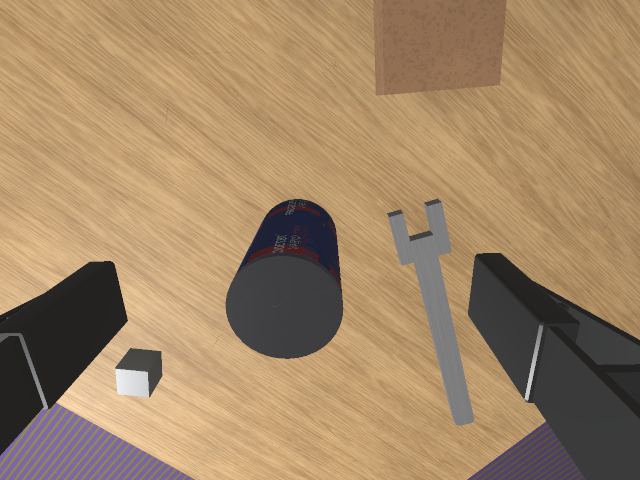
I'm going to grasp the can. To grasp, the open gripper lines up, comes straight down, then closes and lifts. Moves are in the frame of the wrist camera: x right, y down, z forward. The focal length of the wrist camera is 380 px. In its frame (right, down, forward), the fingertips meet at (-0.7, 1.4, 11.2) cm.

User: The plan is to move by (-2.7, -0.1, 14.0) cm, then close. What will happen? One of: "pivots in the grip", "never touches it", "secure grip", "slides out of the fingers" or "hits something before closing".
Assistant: secure grip

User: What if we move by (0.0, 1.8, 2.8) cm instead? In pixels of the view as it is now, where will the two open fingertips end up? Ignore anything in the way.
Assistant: (161, 329) and (439, 324)

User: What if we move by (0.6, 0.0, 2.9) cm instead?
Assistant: (178, 281) and (456, 276)

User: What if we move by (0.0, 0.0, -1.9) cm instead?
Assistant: (83, 302) and (500, 294)

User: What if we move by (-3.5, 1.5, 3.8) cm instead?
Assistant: (82, 317) and (341, 313)

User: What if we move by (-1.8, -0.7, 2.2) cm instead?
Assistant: (102, 262) and (393, 256)

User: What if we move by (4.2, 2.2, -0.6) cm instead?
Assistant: (261, 374) and (631, 368)

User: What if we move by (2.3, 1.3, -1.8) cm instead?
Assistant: (177, 354) and (593, 347)

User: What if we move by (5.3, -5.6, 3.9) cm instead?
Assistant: (305, 138) and (566, 131)
